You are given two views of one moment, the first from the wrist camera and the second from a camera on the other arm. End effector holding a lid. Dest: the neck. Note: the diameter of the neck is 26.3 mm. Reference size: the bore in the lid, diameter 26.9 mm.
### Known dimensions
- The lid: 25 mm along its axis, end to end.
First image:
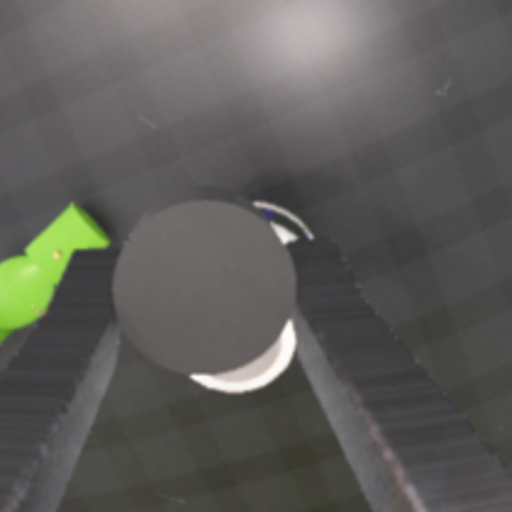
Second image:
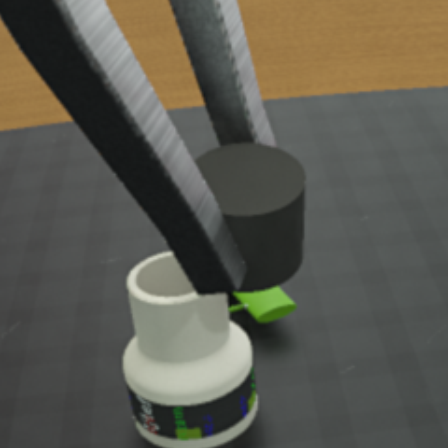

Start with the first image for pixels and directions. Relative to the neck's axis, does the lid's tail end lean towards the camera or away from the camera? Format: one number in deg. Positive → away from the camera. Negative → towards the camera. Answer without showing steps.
-9
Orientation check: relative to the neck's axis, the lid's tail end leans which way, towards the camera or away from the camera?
Towards
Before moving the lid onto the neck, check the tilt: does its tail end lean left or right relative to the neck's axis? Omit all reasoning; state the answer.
Right
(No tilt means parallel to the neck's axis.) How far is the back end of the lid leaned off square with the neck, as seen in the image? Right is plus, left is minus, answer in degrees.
6°
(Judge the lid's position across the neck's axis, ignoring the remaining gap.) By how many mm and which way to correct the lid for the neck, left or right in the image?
10.8 mm right
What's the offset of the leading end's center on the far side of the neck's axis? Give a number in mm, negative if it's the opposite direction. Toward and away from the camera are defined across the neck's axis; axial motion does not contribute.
-16.6
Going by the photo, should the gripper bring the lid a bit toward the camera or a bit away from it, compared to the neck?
A bit away from the camera, 16.6 mm.
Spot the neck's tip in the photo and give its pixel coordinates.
(231, 338)
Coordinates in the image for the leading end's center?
(203, 260)
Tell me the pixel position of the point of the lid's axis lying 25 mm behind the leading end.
(204, 290)
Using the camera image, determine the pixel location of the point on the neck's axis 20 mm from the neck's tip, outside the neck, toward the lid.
(218, 382)
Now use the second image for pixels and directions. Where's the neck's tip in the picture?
(174, 274)
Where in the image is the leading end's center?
(246, 254)
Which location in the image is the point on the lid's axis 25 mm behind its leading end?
(245, 177)
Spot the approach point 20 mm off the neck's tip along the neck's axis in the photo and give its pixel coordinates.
(165, 208)
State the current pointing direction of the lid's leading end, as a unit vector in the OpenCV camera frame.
[-0.07, 0.69, 0.72]
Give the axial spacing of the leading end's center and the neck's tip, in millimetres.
5.5 mm
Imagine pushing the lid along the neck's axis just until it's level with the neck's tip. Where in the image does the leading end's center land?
(248, 272)
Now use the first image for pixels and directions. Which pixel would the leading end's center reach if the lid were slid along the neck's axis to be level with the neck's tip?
(207, 251)
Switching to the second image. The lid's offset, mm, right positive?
19.5 mm
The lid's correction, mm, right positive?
-19.5 mm
